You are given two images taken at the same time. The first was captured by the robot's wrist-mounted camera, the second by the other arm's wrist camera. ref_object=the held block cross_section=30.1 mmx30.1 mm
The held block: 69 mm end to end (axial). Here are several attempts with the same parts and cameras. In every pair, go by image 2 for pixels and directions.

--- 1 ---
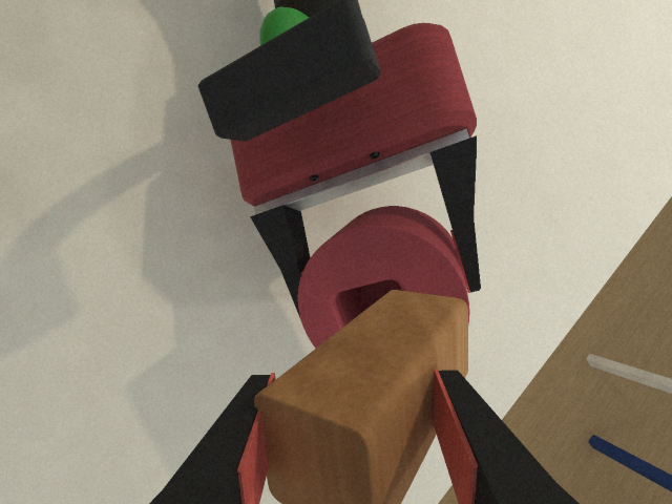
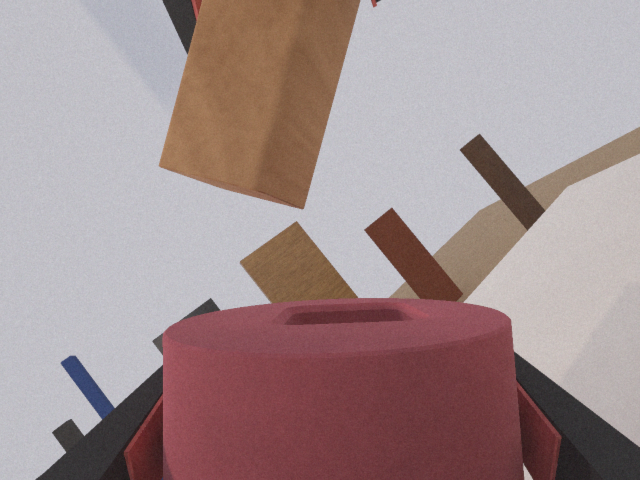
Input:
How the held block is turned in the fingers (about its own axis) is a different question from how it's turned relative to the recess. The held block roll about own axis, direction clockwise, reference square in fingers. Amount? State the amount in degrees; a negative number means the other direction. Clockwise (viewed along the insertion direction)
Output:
-4
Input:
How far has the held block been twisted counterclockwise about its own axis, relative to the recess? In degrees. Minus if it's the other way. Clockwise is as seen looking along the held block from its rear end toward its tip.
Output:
-15
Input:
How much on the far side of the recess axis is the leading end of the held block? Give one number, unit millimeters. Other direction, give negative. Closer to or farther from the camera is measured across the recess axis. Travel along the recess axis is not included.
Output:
-1.8
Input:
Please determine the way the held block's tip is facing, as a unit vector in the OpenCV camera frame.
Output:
[-0.26, 0.96, 0.02]
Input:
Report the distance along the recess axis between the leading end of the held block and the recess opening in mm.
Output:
34.0 mm

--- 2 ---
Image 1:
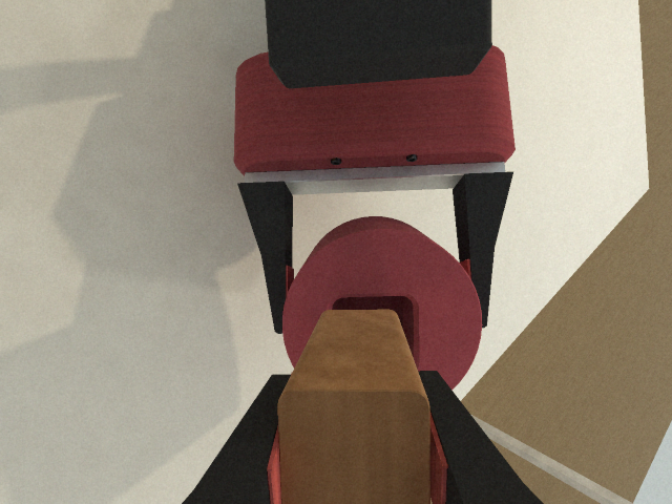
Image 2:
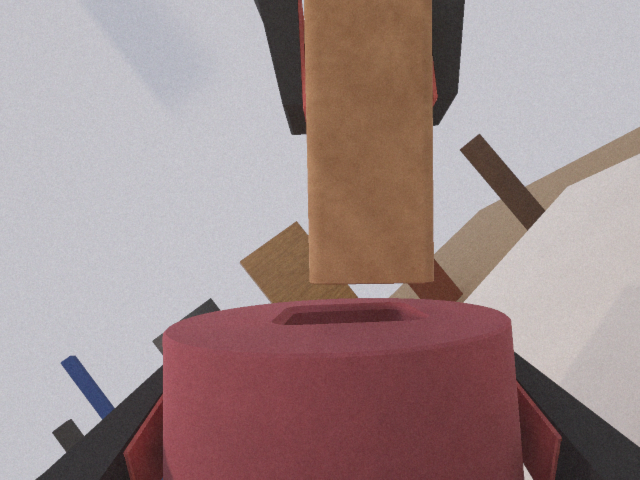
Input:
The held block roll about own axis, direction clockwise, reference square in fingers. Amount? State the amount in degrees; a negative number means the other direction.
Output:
1
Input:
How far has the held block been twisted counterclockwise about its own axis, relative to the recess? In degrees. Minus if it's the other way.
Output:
-1
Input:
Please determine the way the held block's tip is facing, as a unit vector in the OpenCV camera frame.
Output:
[0.02, 1.00, 0.03]
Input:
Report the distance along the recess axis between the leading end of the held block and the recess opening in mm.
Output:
9.7 mm

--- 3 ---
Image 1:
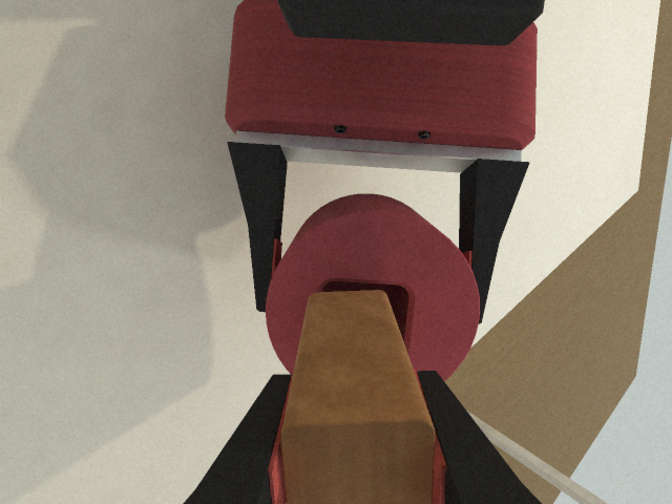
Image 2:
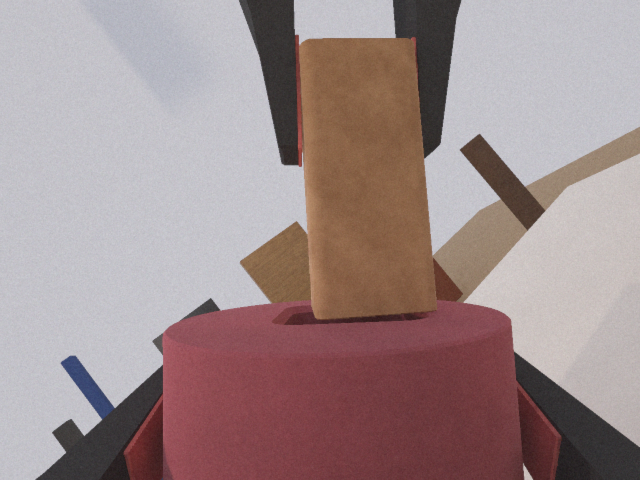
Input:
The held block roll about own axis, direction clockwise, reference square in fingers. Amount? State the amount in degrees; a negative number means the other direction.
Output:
0
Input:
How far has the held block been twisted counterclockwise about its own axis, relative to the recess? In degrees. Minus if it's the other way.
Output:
6
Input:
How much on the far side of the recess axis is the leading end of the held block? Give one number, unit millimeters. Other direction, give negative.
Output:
1.1
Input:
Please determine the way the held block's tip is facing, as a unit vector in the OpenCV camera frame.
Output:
[0.06, 0.99, -0.08]
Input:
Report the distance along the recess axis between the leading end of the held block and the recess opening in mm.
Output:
0.5 mm

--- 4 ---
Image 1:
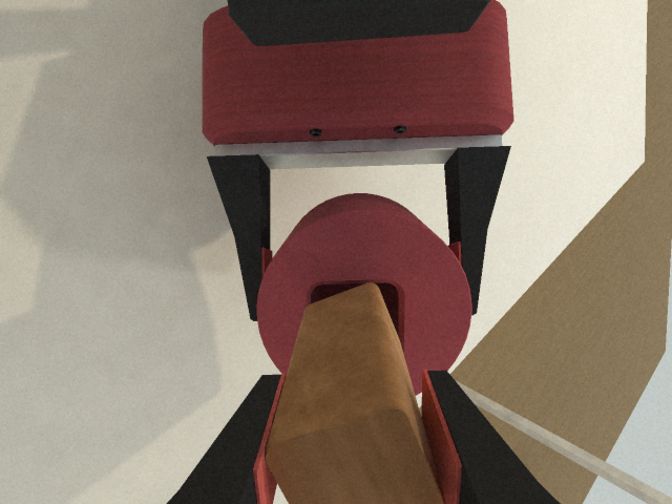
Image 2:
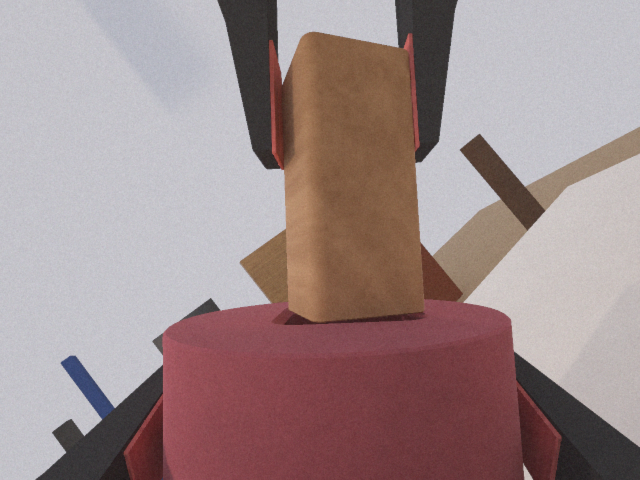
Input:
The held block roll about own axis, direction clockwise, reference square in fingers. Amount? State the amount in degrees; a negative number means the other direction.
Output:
-20
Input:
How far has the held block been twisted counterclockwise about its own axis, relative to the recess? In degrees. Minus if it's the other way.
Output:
20
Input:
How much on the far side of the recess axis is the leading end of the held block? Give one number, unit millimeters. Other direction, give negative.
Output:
0.3
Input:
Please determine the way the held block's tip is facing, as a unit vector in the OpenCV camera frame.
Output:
[0.04, 1.00, -0.08]
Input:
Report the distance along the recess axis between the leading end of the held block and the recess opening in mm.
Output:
0.1 mm

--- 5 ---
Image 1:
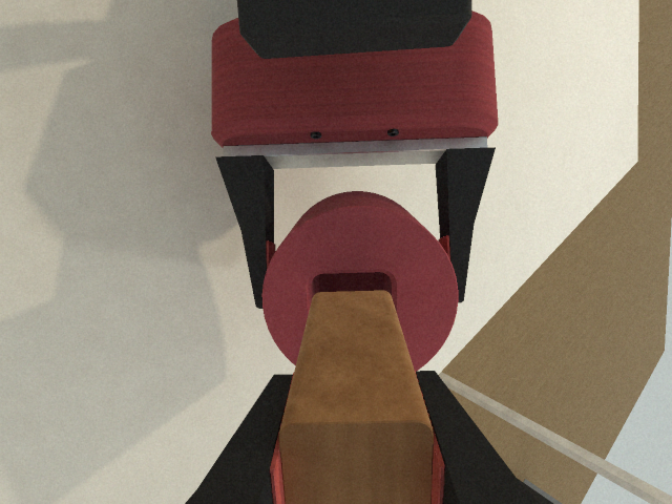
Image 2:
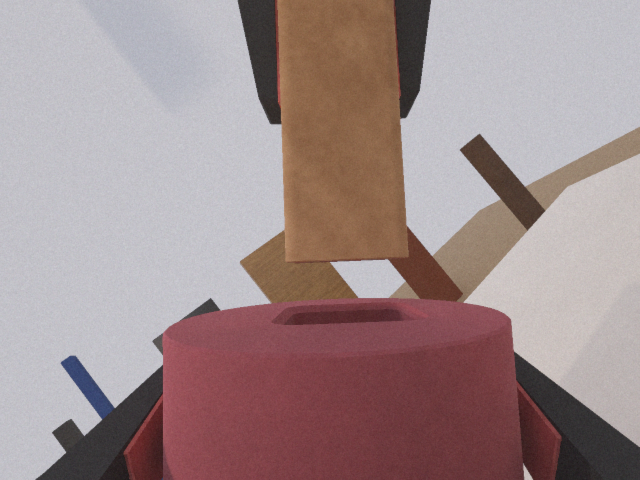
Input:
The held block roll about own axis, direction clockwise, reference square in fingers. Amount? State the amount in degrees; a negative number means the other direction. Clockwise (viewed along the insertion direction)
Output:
0
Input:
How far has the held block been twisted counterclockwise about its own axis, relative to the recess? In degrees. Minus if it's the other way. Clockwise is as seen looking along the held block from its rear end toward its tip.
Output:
0
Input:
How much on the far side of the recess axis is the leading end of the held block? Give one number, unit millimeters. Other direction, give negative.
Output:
0.0
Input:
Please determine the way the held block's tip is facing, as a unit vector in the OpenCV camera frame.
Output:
[0.04, 1.00, -0.08]
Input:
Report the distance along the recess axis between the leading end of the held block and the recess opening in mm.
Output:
13.9 mm

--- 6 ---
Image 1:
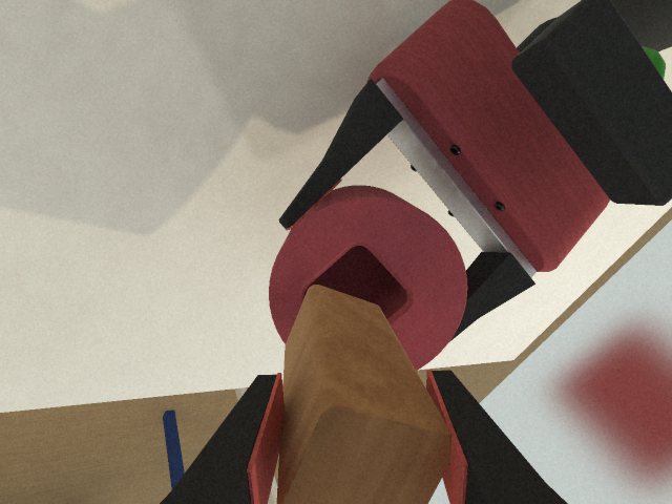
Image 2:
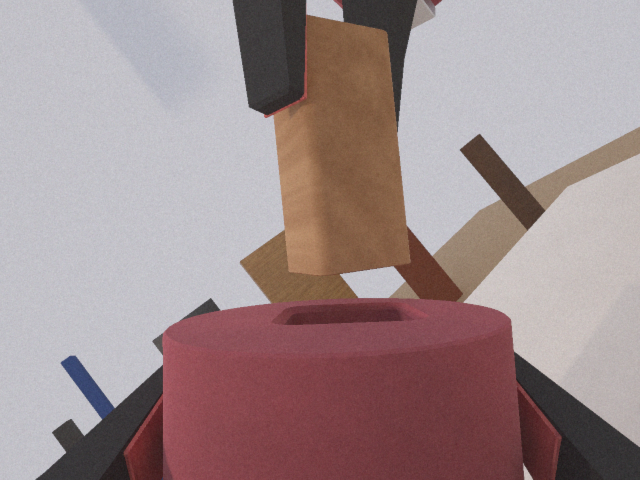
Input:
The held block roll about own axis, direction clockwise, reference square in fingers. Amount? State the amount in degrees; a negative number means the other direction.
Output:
24
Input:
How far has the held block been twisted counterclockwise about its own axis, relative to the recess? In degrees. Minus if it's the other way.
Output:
26
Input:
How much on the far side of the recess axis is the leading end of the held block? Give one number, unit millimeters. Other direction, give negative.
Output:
12.7
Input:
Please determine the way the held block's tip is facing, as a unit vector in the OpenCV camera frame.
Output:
[0.10, 1.00, -0.01]
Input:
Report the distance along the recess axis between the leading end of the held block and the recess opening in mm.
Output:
11.8 mm
